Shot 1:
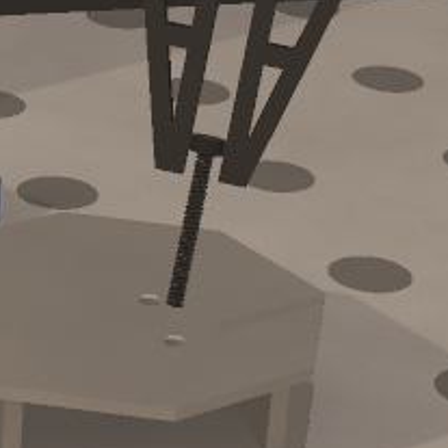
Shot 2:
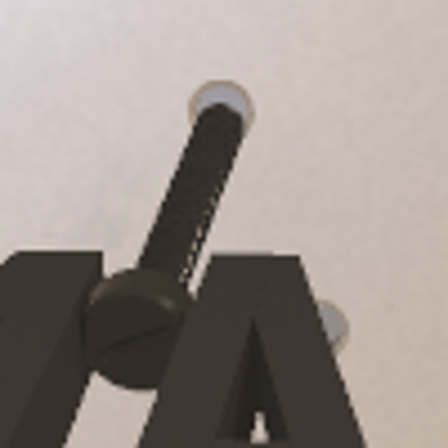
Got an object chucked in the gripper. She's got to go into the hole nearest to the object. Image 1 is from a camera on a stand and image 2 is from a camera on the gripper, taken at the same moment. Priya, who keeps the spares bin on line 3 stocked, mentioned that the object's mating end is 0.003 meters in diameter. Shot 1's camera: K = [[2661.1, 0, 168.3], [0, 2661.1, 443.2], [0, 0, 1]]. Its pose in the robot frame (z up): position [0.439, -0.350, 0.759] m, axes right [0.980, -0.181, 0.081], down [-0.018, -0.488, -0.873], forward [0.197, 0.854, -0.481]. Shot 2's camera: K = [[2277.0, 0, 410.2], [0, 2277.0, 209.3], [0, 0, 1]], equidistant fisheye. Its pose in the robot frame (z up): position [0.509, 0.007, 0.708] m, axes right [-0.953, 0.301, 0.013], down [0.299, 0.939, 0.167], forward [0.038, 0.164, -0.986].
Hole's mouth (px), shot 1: x=174, y=340
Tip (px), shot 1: x=174, y=305
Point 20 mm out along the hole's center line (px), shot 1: x=184, y=226
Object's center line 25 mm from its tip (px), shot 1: x=206, y=151
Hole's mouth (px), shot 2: x=220, y=113
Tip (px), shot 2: x=221, y=125
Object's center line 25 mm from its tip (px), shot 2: x=144, y=321
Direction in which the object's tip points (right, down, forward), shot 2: [0.08, -0.42, 0.91]
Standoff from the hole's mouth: 6.3 mm
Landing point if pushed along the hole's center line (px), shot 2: x=228, y=111
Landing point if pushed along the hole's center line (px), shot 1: x=171, y=340
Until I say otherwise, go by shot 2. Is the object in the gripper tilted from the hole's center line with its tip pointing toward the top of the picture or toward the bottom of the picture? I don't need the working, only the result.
Up
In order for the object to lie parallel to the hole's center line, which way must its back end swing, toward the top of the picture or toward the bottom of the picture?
Up
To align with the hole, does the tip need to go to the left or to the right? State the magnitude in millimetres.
Left, 0.5 mm
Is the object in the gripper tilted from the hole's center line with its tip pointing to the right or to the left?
Right
